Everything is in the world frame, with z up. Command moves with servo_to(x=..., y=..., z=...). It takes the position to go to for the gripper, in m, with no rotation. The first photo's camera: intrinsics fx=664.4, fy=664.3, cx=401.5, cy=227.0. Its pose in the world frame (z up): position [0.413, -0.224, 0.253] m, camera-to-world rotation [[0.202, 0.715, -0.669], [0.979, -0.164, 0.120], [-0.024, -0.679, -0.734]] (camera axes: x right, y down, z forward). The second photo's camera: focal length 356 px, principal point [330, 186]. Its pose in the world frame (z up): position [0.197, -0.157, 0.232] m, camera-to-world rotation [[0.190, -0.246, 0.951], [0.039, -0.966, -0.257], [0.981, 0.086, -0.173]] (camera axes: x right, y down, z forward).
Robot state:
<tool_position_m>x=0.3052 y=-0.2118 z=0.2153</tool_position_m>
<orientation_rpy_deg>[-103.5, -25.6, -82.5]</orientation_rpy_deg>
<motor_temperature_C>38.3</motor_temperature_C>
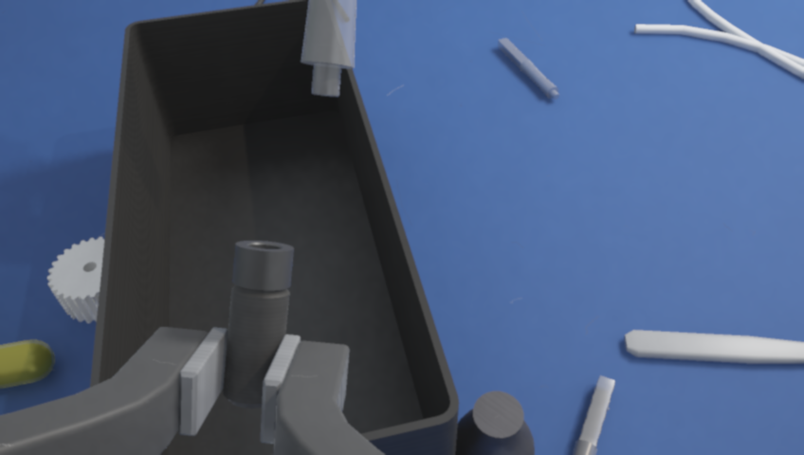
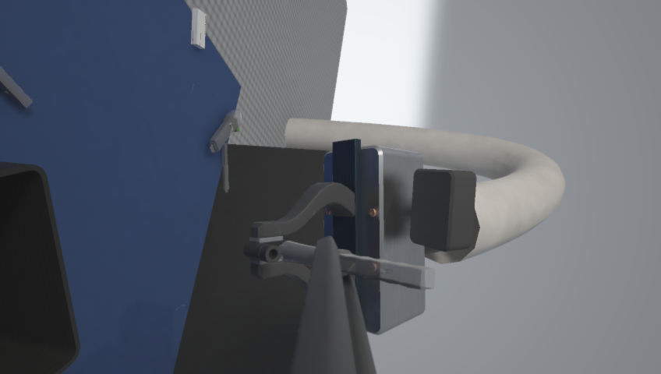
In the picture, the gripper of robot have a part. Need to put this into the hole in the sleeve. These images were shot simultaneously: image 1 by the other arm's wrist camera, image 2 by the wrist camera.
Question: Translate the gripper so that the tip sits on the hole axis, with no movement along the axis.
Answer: servo_to(x=0.3115, y=-0.2183, z=0.2225)
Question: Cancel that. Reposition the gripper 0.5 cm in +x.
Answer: servo_to(x=0.3102, y=-0.2118, z=0.2153)
